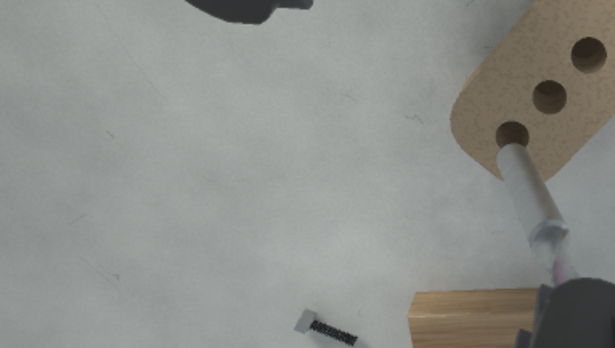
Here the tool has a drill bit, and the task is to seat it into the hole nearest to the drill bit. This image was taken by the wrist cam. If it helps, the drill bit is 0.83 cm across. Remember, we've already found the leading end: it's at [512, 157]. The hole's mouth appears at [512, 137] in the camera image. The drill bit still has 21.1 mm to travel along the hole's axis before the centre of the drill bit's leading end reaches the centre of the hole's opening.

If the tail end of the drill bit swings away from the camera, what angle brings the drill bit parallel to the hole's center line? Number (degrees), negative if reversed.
-2

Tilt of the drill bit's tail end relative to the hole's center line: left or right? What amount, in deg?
right, 14 degrees

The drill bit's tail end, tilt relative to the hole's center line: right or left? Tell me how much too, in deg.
right, 14 degrees

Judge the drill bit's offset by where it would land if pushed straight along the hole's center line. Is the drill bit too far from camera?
No

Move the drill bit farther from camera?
Yes
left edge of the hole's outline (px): [495, 134]
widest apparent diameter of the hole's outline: 34 px
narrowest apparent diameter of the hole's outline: 32 px
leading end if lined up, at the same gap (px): [508, 164]
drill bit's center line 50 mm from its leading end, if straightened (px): [497, 261]
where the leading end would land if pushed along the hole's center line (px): [516, 131]
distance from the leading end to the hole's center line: 2 mm
